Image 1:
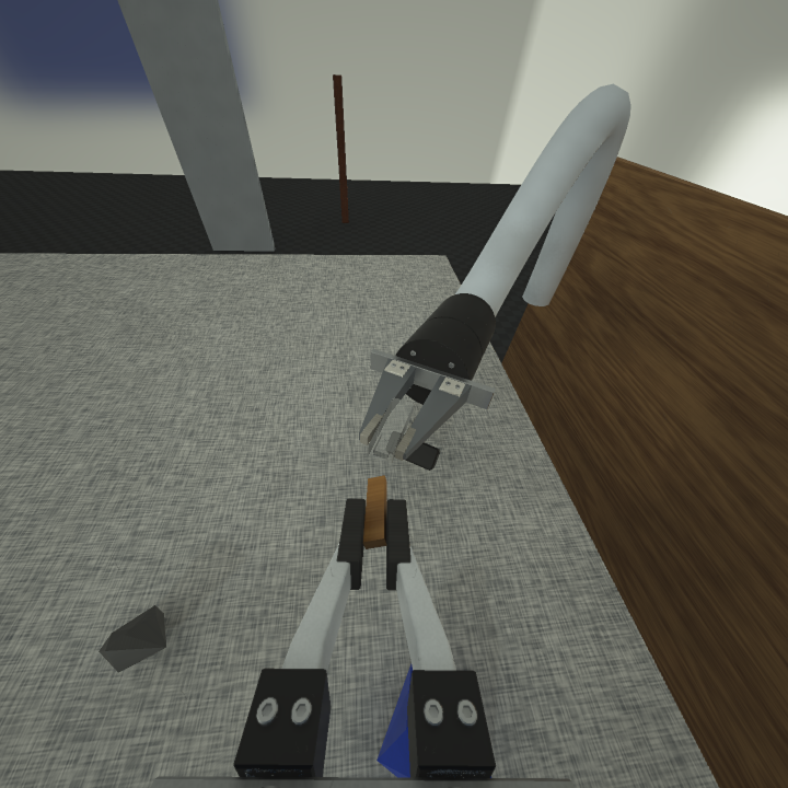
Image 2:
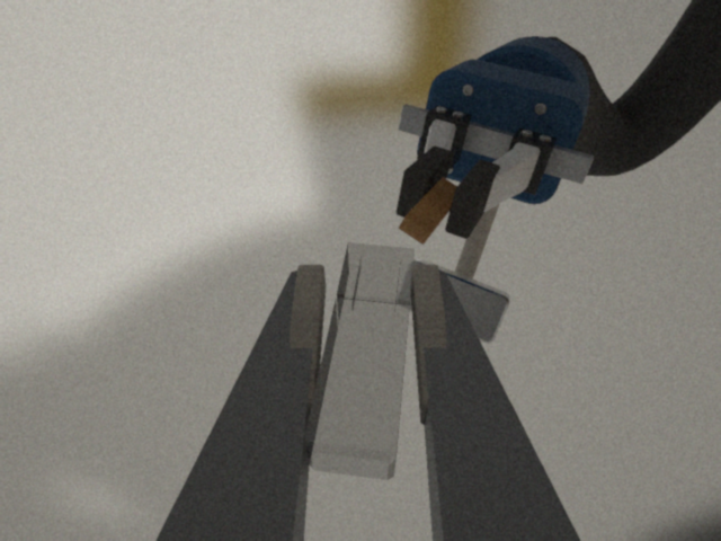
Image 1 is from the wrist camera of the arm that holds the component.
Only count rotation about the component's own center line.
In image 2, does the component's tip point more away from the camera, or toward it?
Toward
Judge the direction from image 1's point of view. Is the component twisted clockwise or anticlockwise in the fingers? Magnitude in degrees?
Anticlockwise, 16°
